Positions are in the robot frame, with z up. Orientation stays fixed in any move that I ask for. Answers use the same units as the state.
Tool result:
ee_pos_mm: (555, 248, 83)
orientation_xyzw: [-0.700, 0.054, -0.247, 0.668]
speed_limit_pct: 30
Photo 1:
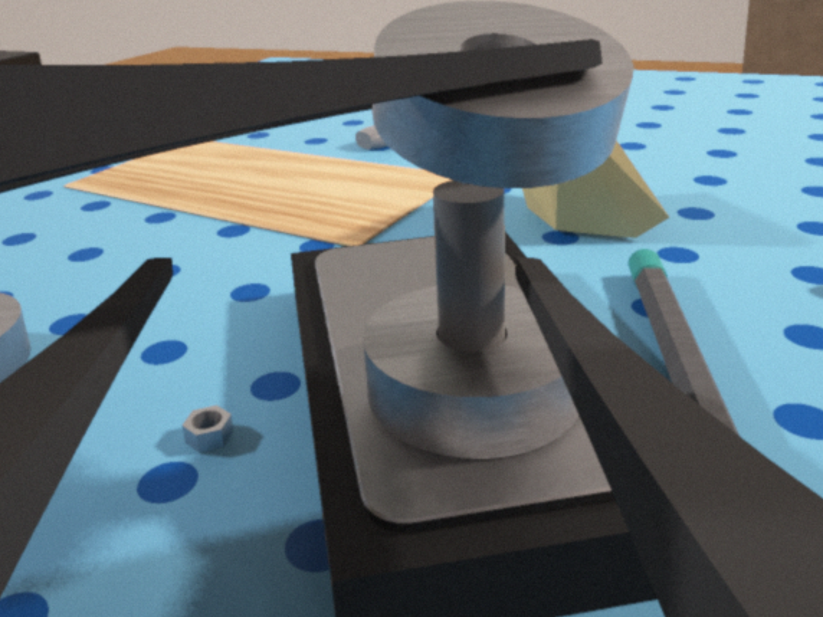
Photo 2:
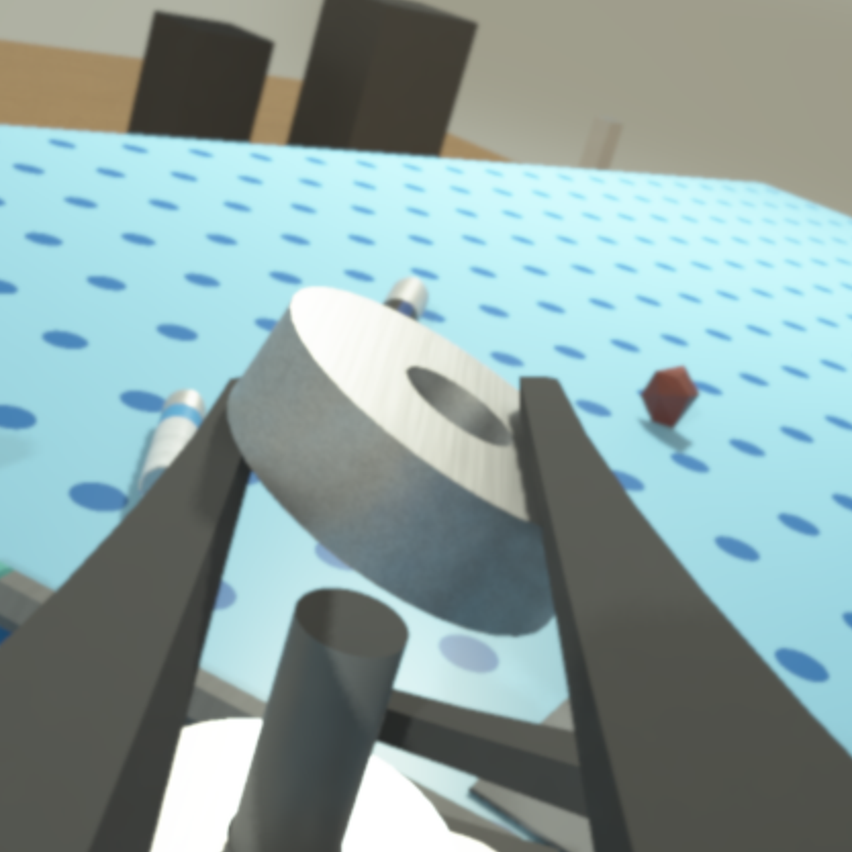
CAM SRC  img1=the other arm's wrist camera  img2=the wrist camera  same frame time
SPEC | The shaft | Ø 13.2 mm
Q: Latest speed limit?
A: 30%
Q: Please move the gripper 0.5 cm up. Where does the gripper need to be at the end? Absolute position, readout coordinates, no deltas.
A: (555, 248, 88)
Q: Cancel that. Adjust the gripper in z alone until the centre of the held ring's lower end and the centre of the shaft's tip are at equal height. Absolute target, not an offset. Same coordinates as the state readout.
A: (555, 248, 70)
